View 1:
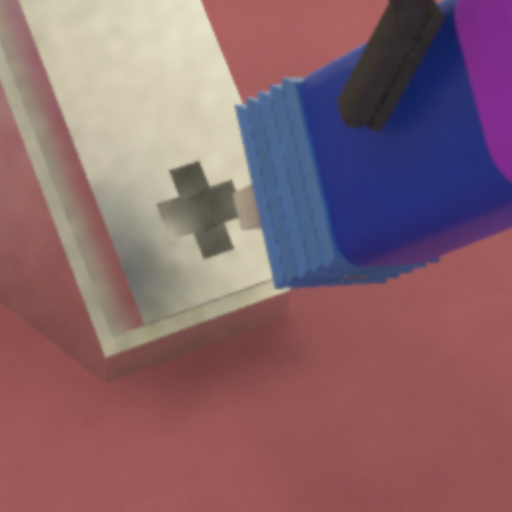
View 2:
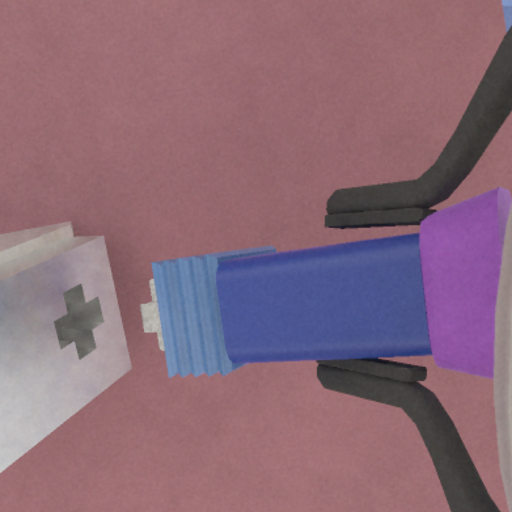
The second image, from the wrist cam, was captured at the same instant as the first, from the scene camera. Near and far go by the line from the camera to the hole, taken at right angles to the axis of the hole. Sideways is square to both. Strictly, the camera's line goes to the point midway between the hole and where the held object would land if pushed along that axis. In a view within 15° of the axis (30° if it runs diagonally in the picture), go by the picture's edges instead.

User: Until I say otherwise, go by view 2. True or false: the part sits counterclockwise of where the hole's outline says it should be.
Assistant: False.

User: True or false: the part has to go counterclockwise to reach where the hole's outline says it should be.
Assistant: True.

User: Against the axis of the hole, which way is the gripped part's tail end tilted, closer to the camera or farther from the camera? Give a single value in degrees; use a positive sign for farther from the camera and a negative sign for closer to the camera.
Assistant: -2

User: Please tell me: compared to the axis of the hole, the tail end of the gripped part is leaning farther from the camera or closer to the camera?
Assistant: Closer

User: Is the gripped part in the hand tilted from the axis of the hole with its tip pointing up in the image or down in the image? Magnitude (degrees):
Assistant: Down, 6 degrees

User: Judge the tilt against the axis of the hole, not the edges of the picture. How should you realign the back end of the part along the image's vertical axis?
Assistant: Tilt it down

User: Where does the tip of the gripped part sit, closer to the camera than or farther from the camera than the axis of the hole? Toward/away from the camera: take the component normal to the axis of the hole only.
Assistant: Farther

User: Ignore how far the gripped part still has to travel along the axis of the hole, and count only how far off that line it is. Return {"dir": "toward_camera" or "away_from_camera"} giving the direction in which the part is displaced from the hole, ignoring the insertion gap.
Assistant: {"dir": "away_from_camera"}

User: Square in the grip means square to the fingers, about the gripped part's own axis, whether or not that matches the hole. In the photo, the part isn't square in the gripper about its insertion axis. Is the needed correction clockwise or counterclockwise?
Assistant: Clockwise

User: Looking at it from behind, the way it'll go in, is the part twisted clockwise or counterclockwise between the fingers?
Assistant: counterclockwise
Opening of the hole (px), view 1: [201, 209]
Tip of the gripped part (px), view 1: [273, 211]
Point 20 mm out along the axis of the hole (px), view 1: [270, 173]
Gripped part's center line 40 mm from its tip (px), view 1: [464, 121]
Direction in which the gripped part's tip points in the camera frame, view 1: [-0.48, 0.35, 0.80]
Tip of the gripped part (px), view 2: [161, 313]
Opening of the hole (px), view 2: [80, 321]
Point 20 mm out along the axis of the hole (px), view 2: [163, 324]
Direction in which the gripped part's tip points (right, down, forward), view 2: [-0.86, 0.08, 0.50]
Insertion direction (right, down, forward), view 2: [-0.88, -0.02, 0.47]
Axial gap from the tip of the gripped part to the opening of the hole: 16.8 mm
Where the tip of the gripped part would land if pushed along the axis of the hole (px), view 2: [94, 311]
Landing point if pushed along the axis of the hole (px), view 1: [215, 239]
